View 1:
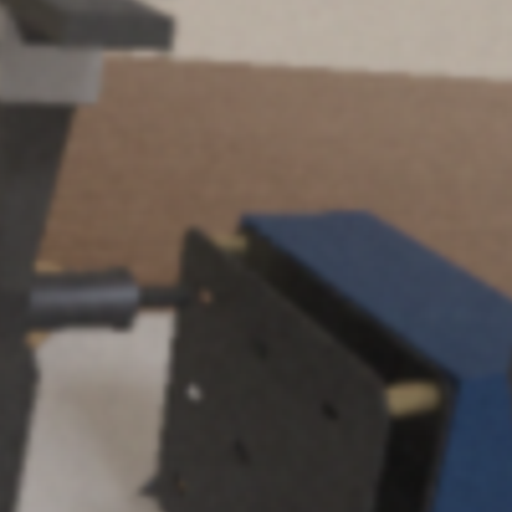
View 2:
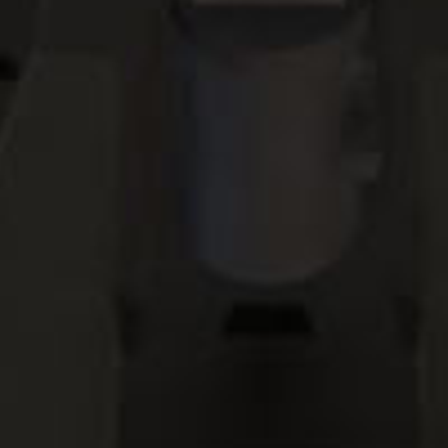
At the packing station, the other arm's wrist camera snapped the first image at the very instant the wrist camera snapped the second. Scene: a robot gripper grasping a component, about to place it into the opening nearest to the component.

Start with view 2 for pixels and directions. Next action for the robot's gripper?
It's lined up and straight, so push it straight in.
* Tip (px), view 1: [182, 296]
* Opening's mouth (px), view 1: [202, 295]
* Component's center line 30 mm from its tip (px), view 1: [58, 301]
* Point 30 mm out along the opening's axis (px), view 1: [80, 300]
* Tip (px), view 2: [268, 285]
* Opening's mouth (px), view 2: [268, 316]
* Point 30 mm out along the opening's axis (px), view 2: [268, 120]
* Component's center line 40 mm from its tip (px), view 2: [268, 1]
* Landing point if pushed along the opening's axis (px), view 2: [268, 316]
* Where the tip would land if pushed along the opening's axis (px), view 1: [202, 295]
